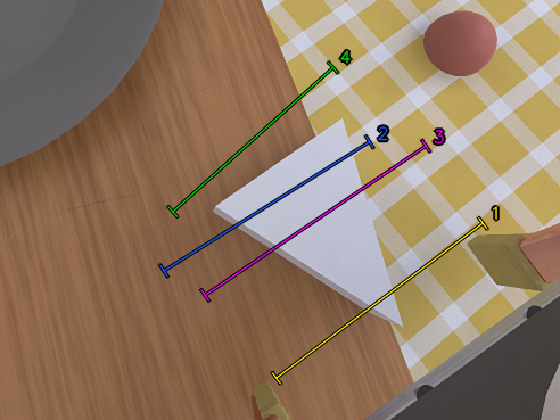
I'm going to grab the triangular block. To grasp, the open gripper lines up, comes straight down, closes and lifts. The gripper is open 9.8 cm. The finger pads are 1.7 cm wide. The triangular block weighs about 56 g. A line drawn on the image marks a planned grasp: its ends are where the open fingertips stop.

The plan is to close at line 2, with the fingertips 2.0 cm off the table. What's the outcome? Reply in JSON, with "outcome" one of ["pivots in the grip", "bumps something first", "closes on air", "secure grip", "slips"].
{"outcome": "secure grip"}
